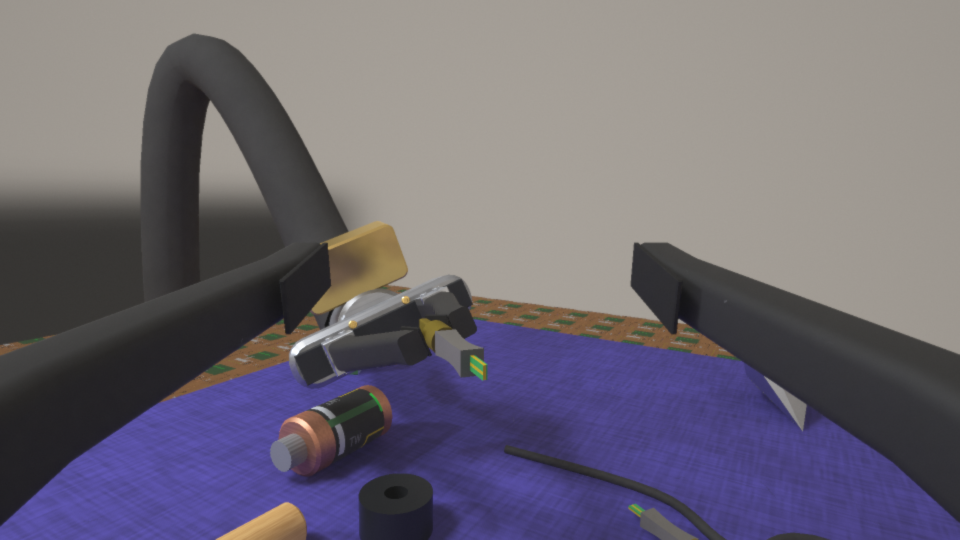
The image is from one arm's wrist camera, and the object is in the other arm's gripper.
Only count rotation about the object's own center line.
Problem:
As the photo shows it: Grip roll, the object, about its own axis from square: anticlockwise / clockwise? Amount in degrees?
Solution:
clockwise, 21°
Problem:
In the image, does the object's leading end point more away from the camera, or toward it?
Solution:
toward
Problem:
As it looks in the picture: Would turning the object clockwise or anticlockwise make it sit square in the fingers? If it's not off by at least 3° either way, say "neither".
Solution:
anticlockwise
